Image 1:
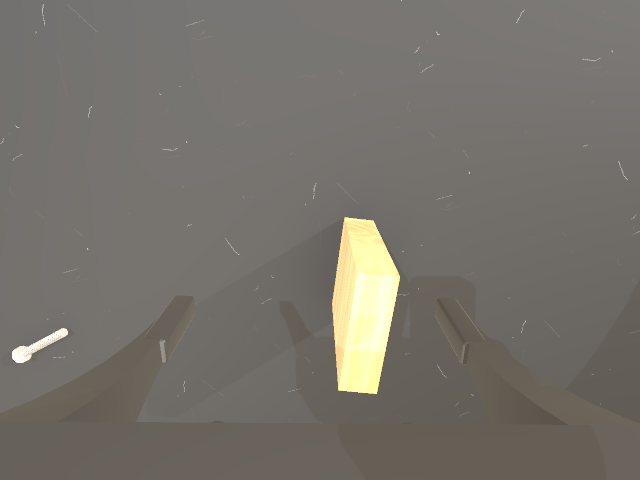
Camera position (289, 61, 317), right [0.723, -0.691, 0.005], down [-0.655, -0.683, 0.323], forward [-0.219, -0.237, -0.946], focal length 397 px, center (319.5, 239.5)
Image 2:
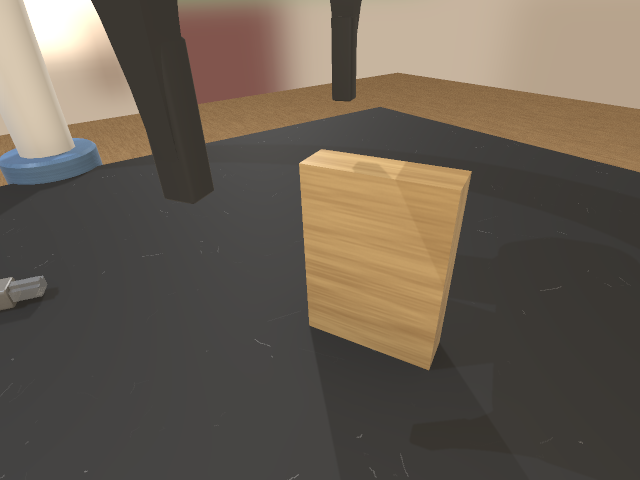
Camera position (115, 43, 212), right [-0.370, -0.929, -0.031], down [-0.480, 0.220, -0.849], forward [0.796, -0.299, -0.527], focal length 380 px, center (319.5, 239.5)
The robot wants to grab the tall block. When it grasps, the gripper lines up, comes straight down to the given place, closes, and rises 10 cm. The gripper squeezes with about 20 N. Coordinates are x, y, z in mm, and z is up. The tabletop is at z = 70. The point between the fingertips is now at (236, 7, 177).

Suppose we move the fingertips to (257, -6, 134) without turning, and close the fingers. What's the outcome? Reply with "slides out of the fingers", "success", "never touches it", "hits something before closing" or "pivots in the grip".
success

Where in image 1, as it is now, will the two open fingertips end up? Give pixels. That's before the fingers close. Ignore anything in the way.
(267, 253) and (459, 255)

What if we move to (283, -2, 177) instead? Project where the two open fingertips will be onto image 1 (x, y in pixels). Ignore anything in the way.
(294, 241) and (547, 244)

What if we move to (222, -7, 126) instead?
(225, 292) and (404, 293)

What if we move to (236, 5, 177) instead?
(198, 308) and (437, 310)

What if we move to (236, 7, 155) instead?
(209, 282) and (421, 284)

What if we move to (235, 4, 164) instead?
(206, 296) and (428, 299)

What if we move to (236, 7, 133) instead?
(220, 263) and (410, 265)

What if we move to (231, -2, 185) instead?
(196, 338) and (444, 341)
